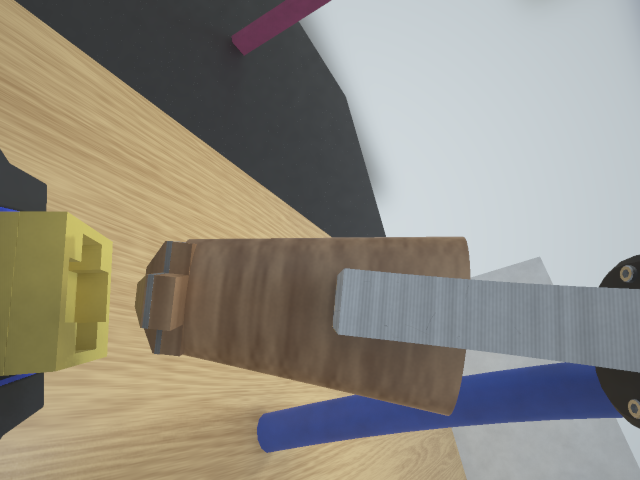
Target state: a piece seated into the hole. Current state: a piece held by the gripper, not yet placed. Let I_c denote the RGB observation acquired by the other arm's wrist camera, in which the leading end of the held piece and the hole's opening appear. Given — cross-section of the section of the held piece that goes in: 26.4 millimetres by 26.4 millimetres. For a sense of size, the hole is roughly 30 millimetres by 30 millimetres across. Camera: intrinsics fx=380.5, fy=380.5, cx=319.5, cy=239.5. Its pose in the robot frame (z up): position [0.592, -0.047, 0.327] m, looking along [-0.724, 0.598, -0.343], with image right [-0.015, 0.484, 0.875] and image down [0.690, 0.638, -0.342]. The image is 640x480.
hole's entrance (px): x=89, y=293
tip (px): x=148, y=292
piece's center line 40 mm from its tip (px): x=308, y=309
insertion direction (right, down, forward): [-0.97, 0.01, -0.23]
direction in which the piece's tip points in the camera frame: [-0.99, -0.10, 0.03]
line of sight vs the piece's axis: 65.2 degrees
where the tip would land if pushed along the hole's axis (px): x=70, y=295
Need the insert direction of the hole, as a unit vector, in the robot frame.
[0.19, -0.60, -0.78]
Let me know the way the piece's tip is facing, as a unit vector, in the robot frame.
[-0.08, -0.53, -0.85]
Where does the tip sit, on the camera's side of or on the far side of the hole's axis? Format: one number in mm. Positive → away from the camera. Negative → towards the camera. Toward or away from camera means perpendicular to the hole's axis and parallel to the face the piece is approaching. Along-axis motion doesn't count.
-12.7
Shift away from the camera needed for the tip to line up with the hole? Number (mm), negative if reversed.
+12.7
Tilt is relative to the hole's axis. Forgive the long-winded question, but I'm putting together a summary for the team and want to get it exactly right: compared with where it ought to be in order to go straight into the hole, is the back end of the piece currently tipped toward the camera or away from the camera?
Toward
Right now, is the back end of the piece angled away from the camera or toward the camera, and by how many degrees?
Toward the camera, 14.1 degrees
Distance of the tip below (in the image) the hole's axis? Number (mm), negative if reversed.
+0.2
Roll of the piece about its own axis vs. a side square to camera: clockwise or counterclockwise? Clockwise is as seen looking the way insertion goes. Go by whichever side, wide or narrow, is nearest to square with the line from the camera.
counterclockwise
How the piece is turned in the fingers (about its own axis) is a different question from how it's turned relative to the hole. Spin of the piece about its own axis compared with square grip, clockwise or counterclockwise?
counterclockwise
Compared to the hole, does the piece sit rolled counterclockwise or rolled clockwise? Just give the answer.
counterclockwise
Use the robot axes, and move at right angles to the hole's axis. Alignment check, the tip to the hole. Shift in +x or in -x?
-x
